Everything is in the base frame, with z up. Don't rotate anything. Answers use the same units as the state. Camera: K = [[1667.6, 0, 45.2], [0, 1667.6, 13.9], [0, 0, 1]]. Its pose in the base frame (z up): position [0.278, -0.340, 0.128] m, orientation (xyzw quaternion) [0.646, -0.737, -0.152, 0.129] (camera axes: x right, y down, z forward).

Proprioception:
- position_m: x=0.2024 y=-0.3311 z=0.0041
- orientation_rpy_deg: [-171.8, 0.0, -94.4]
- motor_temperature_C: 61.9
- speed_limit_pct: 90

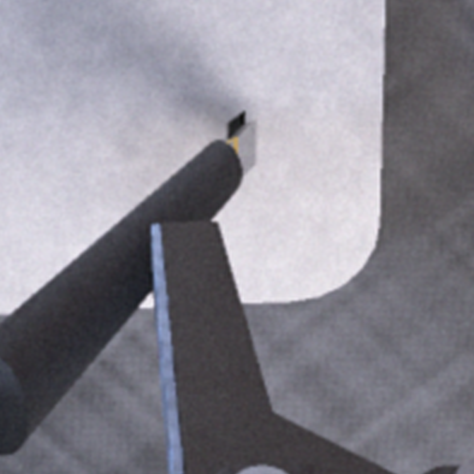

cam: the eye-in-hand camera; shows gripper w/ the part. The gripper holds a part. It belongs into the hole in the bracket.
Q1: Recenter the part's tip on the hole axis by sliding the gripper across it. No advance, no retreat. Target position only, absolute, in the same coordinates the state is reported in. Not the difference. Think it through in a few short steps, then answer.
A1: Now at x=0.2024 y=-0.3311 z=0.0041
Move by x=0.0001 y=0.0013 z=0.0000
x: 0.2024 + 0.0001 = 0.2025
y: -0.3311 + 0.0013 = -0.3298
z: 0.0041 + 0.0000 = 0.0041
Final answer: x=0.2025 y=-0.3298 z=0.0041
